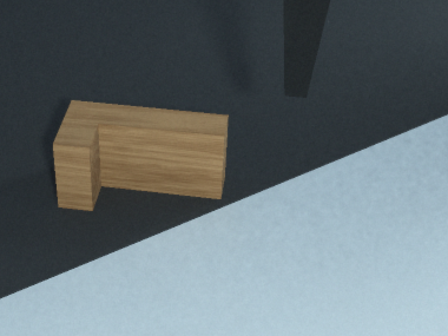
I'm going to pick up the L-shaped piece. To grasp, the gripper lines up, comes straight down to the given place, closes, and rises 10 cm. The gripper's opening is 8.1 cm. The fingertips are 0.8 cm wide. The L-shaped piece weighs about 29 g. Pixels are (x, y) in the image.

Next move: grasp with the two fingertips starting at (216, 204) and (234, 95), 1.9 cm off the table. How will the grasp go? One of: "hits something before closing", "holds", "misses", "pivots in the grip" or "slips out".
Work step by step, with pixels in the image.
Way in: clear.
The fingers overlap it by 1.6 cm from their tips.
Width at the pads: 1.5 cm
Once gripped, the pads press on it head-on.
Weight: about 29 g
Center of mass: (132, 152), 4.0 cm horizontally from the middle of where it's gripped
The pads can hold that.
Answer: holds
